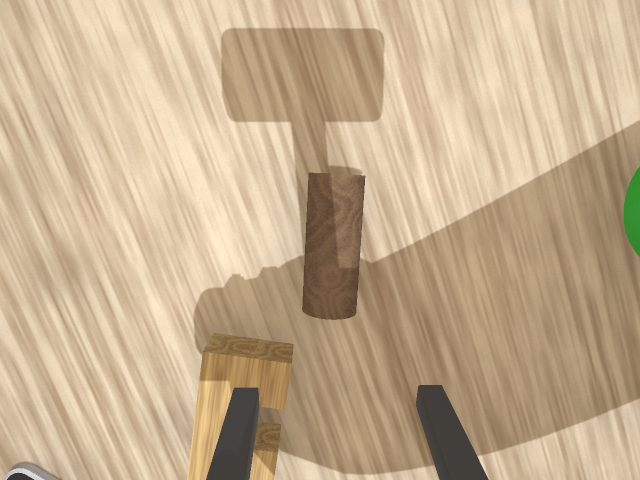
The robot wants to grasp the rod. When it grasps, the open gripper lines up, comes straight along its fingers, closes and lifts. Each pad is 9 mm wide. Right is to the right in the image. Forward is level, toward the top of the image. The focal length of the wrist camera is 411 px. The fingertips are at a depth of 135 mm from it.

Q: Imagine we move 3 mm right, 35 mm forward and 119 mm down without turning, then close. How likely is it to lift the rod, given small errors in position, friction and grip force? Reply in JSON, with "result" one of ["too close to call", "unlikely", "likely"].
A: {"result": "likely"}

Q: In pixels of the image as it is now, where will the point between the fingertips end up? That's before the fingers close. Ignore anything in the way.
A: (329, 239)
